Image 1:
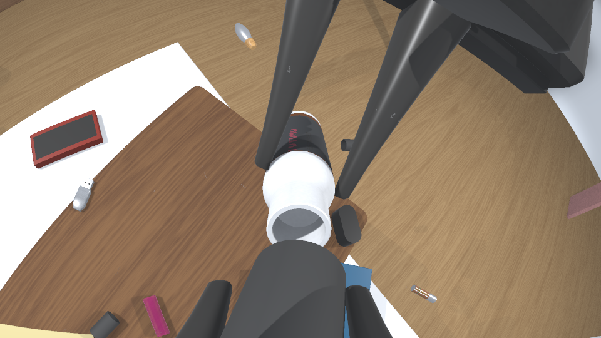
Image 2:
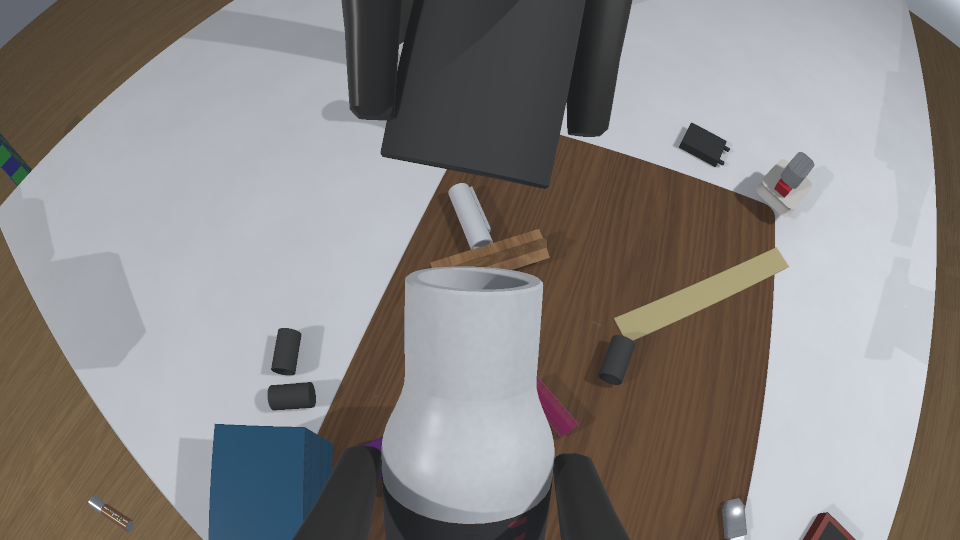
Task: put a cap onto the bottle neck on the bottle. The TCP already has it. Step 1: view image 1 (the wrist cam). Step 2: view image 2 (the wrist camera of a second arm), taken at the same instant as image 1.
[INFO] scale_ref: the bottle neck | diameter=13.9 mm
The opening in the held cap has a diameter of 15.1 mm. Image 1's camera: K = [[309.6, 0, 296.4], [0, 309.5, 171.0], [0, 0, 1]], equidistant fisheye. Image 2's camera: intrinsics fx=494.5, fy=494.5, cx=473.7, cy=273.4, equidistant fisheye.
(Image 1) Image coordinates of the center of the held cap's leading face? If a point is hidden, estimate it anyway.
[299, 278]
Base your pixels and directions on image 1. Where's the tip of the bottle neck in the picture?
[298, 231]
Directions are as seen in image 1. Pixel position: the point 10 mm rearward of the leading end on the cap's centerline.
[290, 315]
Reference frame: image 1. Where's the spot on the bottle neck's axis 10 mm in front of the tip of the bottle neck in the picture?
[298, 262]
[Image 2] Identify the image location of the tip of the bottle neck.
[474, 277]
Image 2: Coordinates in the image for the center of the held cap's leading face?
[464, 172]
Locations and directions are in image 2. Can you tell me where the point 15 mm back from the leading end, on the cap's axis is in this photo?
[492, 36]
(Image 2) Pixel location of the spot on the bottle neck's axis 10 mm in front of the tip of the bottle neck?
[477, 177]
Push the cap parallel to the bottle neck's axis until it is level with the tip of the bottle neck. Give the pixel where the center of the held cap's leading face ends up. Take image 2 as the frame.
[460, 271]
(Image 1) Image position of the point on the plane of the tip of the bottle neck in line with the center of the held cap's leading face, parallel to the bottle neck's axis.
[299, 244]
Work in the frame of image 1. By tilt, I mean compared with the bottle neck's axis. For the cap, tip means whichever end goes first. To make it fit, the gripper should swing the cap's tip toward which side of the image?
Left
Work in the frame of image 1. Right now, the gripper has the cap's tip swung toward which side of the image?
Right
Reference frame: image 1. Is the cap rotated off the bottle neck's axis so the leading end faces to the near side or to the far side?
far side
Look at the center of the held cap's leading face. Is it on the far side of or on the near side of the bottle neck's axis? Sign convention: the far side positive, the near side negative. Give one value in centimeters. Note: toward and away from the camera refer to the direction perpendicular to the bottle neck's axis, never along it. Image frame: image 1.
0.36
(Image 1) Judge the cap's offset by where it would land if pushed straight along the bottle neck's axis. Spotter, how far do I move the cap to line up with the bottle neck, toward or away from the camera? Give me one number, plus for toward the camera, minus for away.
+3.6 mm
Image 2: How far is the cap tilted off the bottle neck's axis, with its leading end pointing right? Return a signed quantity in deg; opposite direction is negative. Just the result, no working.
-9.3
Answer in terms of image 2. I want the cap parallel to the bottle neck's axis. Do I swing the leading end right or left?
right
